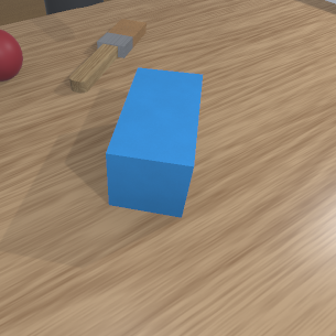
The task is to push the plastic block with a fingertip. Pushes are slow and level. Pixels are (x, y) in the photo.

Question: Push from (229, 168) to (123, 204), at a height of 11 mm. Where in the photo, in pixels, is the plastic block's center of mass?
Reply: (158, 136)

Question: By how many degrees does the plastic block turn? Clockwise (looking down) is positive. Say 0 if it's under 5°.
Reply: 38
